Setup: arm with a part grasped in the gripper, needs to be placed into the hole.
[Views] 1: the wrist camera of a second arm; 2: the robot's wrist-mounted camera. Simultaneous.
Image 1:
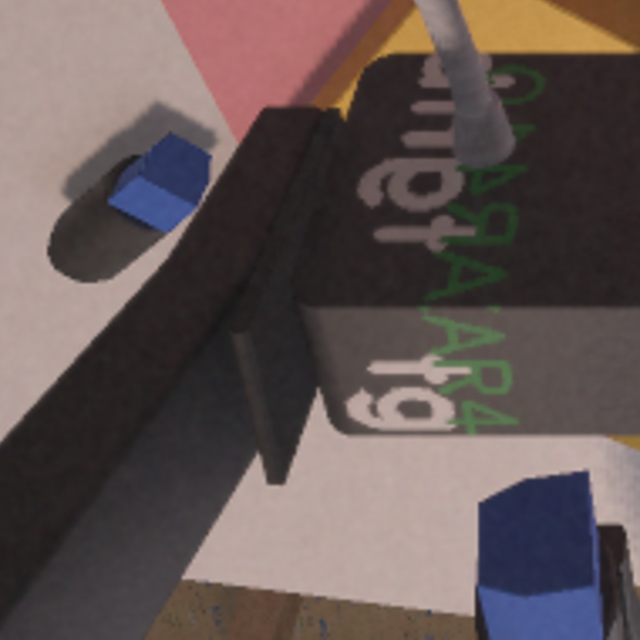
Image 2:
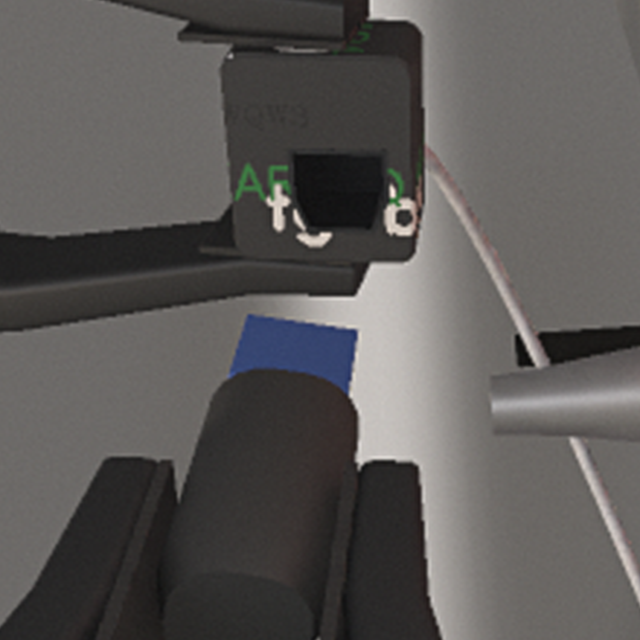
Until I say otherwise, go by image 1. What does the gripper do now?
Tilt the part's tail end 2° towards the camera, pivoting on its tip. Turn it 9° counterclockwise, as seen from its tail end. Move the part 1.6 mm right and 1.7 mm towards the camera. Then push it straight in.
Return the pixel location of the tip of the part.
(534, 533)
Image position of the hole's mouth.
(505, 275)
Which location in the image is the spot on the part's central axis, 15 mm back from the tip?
(545, 591)
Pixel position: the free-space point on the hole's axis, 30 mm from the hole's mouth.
(531, 438)
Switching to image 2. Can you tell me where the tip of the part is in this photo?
(298, 363)
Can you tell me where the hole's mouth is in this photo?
(339, 191)
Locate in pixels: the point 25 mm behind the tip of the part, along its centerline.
(273, 472)
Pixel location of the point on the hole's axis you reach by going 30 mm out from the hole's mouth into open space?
(313, 273)
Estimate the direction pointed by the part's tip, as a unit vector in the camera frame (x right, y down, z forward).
[0.00, -0.47, 0.88]
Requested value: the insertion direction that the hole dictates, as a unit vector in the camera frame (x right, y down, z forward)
[0.04, -0.47, 0.88]
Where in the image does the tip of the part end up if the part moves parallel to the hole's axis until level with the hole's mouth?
(346, 201)
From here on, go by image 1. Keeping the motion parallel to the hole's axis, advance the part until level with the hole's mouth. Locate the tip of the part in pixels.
(488, 266)
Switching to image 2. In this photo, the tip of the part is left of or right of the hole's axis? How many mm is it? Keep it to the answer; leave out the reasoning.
Right, 1.8 mm
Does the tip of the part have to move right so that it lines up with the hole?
No
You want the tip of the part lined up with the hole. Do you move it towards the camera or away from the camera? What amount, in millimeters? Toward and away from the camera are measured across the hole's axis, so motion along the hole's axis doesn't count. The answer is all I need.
Towards, 1.5 mm
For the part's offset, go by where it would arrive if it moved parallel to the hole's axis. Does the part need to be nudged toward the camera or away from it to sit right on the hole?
Toward it
